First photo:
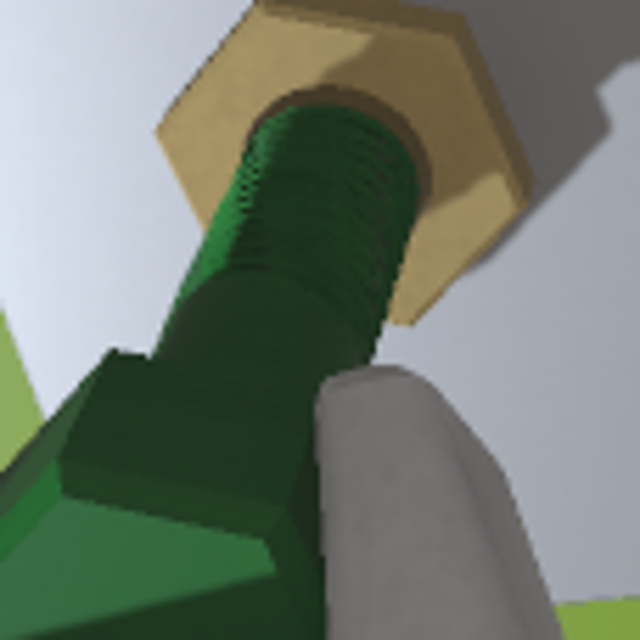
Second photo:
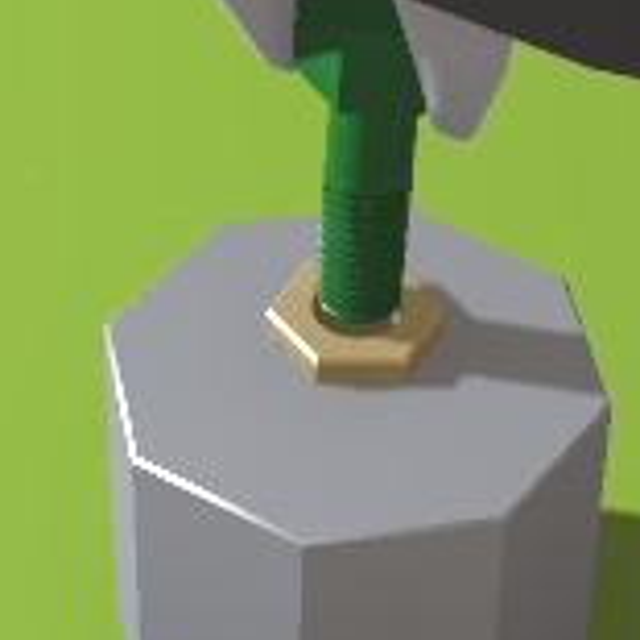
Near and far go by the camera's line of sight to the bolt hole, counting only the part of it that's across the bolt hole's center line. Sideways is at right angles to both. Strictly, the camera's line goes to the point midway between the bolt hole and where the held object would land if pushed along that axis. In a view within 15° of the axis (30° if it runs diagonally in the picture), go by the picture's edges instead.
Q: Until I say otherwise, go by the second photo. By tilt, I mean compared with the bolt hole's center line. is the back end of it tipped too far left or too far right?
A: right
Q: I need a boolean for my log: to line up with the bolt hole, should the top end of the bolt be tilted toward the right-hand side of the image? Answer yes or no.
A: no
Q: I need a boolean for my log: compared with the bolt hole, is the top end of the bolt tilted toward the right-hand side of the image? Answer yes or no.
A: yes
